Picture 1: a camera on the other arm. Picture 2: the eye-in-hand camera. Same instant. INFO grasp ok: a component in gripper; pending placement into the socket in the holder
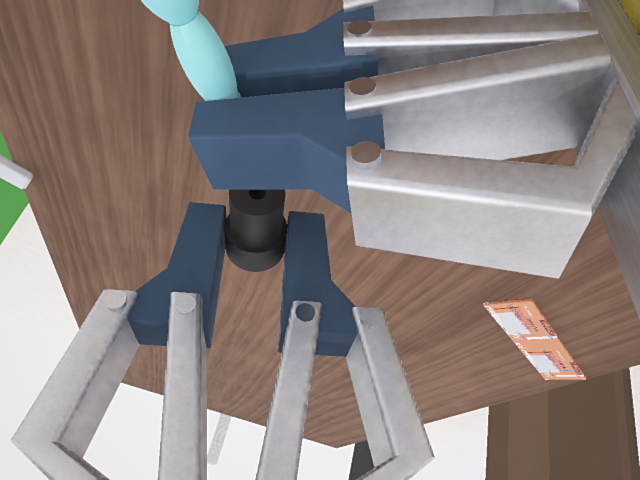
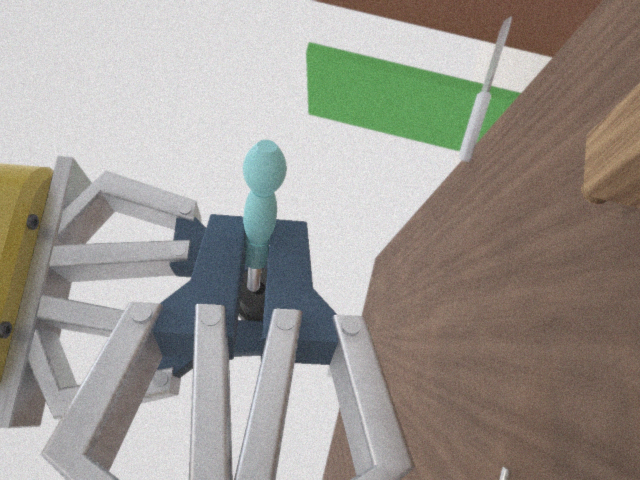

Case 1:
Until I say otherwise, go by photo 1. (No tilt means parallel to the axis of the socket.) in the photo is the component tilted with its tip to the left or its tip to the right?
right
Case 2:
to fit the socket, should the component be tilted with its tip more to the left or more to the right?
left
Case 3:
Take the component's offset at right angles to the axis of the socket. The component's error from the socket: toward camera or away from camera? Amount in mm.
Toward camera, 2 mm.
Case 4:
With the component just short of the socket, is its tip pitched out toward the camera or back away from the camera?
Out toward the camera
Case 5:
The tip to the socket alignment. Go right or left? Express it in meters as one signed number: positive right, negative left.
-0.001
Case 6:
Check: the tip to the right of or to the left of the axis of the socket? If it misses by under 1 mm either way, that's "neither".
Right
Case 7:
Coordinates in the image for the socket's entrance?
[257, 192]
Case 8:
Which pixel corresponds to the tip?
[263, 180]
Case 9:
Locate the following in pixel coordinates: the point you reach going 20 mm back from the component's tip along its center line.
[230, 112]
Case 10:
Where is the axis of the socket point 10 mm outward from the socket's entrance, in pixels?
[258, 165]
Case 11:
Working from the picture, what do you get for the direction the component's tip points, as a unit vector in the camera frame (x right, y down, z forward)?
[0.24, 0.58, 0.78]
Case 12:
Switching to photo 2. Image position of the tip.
[253, 287]
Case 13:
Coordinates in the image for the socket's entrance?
[258, 288]
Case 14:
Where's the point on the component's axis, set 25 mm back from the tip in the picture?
[258, 232]
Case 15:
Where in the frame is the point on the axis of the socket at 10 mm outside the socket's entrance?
[258, 280]
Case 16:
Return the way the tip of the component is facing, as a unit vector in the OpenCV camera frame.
[-0.16, 0.65, 0.74]
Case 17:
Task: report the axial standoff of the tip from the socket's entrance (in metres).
0.007
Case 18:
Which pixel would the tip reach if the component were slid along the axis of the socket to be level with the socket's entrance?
[253, 292]
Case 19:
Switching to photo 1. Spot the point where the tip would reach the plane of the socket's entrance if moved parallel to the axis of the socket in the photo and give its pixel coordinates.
[263, 198]
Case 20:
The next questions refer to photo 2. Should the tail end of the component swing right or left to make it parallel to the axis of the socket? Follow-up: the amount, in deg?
3° left
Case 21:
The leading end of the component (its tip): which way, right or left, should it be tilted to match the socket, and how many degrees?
Right, 3°
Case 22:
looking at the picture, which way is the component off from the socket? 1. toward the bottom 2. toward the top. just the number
1
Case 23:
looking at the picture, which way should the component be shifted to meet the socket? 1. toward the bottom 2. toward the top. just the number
2
